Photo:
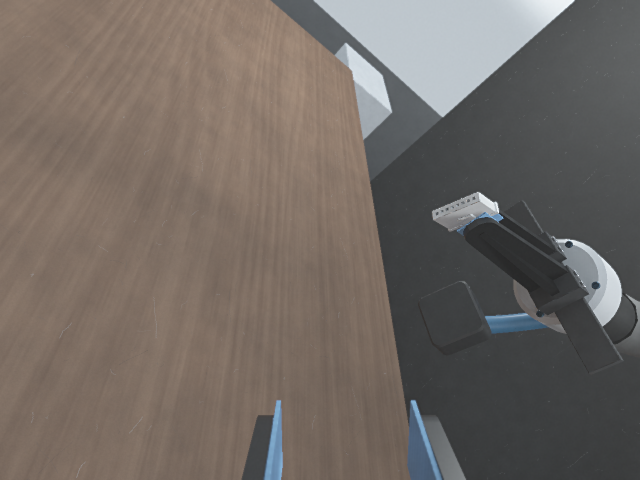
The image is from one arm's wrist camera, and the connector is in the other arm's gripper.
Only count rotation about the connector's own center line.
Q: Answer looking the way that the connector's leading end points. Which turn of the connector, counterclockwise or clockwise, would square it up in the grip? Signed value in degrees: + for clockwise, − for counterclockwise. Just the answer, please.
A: 16
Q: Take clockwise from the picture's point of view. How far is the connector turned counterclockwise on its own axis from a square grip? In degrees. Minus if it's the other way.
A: -16
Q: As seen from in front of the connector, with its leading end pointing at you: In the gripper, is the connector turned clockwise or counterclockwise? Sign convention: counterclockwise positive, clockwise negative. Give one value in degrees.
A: -16
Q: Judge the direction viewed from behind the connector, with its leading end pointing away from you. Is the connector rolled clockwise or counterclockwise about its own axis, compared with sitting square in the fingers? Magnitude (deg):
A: 16° counterclockwise
